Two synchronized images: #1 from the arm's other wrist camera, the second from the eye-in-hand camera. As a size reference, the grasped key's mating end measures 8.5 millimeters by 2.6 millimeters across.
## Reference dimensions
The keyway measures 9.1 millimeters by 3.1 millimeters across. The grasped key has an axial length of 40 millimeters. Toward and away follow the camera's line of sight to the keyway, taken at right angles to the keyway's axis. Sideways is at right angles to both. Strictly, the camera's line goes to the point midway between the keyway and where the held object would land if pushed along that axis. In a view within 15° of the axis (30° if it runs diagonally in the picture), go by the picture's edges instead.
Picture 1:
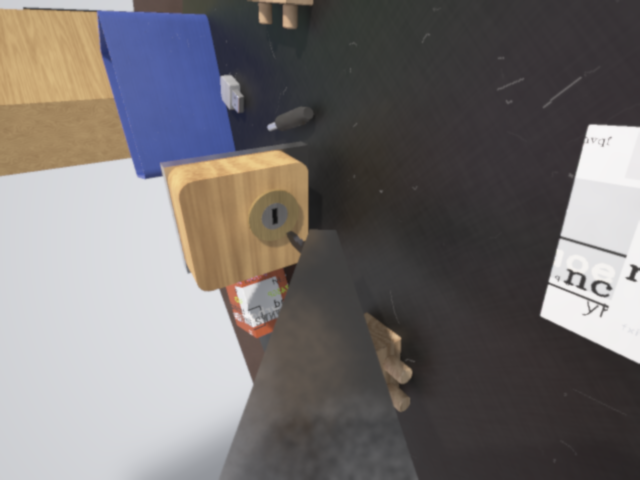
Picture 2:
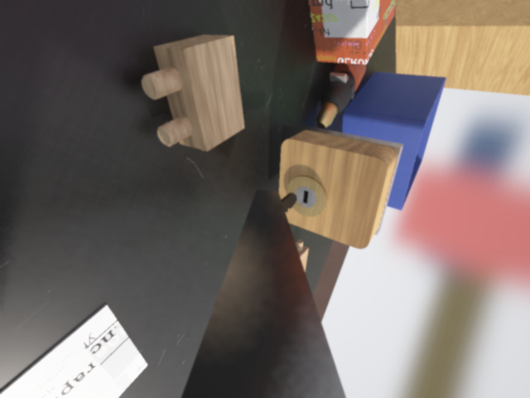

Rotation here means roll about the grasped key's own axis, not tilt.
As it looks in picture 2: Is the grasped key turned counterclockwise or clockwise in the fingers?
Counterclockwise
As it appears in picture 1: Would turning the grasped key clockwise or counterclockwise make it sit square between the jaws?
Clockwise
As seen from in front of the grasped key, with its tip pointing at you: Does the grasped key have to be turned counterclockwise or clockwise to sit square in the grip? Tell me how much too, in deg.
Counterclockwise, 13 degrees
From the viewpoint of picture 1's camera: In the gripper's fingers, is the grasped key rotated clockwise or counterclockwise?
Counterclockwise
